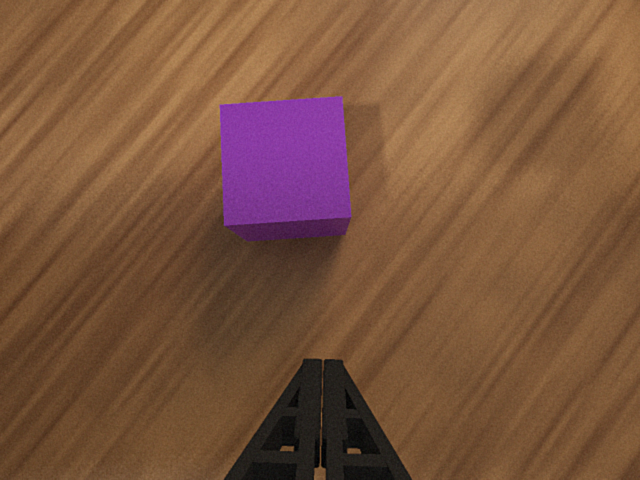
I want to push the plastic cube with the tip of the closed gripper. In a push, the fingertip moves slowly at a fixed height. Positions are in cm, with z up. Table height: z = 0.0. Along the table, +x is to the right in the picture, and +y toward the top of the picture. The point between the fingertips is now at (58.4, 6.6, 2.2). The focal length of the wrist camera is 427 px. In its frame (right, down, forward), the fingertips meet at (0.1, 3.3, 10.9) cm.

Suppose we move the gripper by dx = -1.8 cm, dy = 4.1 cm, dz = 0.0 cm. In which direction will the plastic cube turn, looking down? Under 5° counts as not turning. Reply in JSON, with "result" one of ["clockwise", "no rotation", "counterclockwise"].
{"result": "clockwise"}

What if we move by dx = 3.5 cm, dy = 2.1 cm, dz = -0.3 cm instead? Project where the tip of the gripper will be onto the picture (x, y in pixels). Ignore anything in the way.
(452, 286)

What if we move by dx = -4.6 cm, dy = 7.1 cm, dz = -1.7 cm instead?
(176, 130)

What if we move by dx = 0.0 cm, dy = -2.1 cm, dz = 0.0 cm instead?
(322, 458)
